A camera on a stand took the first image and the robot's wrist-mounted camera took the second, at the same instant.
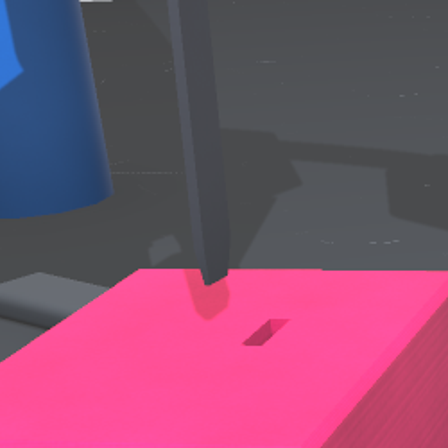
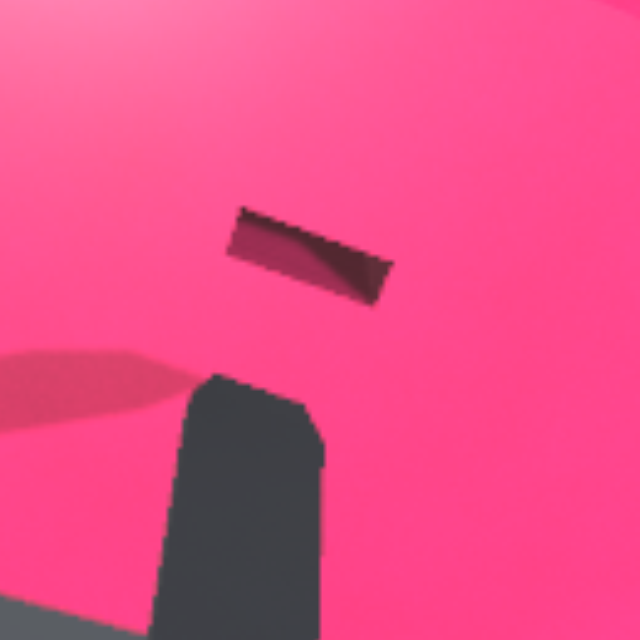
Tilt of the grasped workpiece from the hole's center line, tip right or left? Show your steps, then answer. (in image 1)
Tip at (216, 280)
50 mm back along its center line: (191, 32)
If it were straight, that would be at (177, 34)
The difference has a component of 13.6 px right
At about 5.29 px/mm, that's 13.6 / 5.29 = 2.6 mm
Its back end leans asin(2.6 / 50) = 3° that way, so its tip points left
So: Left
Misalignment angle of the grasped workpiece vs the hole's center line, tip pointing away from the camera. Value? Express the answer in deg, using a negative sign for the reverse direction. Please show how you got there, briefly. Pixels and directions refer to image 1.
If it were straight, the grasped workpiece would be seen about 74° from end-on
It's seen about 78° from end-on
Its back end leans 78 - 74 = 4° away from the camera, so its tip points toward the camera
So: -4
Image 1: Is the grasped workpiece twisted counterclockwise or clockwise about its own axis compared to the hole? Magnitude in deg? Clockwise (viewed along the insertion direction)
Counterclockwise, 1°
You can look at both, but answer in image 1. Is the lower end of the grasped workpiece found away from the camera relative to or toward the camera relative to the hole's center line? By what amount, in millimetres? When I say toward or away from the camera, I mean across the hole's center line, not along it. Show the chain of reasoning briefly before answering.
Image 1: tip at (216, 280), hole at (266, 331)
Image 2: tip at (257, 393), hole at (309, 258)
Let g be the gap along the axis, d the offset away from image 1's camera, and s the offset to the right in image 1
s ≈ -8.3 mm
In image 1 it looks 11.7 mm out along the axis: 0.95 g + 0.31 d = 11.7
In image 2 it looks -7.3 mm across the axis (right is positive): -0.99 d + 0.11 s = -7.3
Solving: g = 10.2 mm, d = 6.5 mm
So: Away, 6.5 mm
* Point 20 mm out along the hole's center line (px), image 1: (252, 238)
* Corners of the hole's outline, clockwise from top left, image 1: (239, 345), (269, 318), (291, 318), (262, 345)
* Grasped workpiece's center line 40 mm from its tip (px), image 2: (238, 594)
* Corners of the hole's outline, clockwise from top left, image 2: (240, 206), (393, 262), (374, 308), (225, 254)
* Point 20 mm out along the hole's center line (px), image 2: (322, 348)
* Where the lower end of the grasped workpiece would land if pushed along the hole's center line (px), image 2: (254, 347)
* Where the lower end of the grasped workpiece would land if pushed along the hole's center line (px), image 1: (223, 327)
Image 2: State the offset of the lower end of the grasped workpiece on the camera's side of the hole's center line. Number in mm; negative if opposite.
-7.9
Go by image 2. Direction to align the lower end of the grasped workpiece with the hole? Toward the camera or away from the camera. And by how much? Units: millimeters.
Toward, 7.9 mm
